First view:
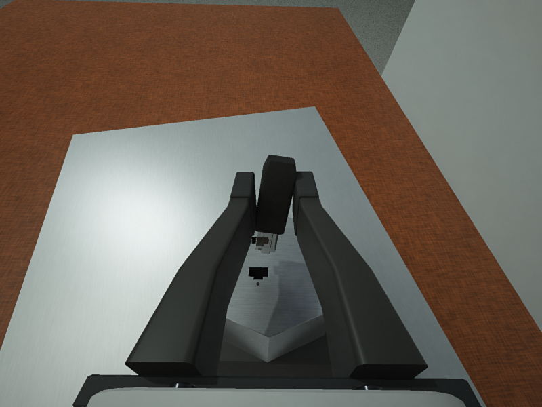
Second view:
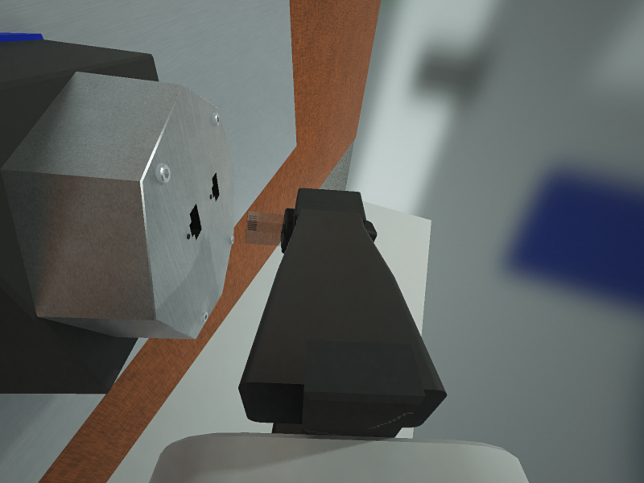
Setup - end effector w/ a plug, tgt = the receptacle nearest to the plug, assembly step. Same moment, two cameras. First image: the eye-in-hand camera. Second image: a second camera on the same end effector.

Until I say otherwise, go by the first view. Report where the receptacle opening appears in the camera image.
(258, 271)
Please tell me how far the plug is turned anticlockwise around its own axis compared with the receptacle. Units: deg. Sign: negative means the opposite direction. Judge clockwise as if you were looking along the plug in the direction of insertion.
-1
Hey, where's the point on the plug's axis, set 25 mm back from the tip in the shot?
(271, 211)
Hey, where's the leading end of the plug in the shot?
(265, 247)
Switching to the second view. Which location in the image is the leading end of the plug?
(246, 227)
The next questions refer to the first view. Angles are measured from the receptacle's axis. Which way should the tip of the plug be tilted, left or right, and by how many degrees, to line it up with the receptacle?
Right, 7 degrees
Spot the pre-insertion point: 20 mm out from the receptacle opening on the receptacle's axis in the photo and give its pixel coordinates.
(258, 249)
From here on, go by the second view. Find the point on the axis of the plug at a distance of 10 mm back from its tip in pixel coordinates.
(271, 229)
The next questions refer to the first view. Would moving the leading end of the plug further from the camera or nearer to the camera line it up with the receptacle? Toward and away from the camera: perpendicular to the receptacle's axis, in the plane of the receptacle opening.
Nearer
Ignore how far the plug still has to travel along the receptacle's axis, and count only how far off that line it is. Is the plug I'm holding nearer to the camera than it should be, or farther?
It's farther than it should be.
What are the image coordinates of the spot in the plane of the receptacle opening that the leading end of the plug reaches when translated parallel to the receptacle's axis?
(264, 267)
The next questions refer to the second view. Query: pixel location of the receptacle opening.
(196, 222)
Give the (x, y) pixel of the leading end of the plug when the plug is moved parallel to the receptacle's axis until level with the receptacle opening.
(200, 224)
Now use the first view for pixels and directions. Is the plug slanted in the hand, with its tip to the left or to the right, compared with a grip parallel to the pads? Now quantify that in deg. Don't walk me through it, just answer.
Left, 10°
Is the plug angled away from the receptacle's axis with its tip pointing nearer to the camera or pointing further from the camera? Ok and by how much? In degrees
Nearer, 7°
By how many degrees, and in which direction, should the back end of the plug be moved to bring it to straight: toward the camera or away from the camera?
7°, toward the camera
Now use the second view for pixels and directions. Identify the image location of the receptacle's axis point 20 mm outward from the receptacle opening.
(250, 226)
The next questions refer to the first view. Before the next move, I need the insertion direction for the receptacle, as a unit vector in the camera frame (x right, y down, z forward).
[-0.04, 0.81, 0.58]
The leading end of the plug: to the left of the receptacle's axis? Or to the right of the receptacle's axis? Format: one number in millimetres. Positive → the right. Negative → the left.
3.7
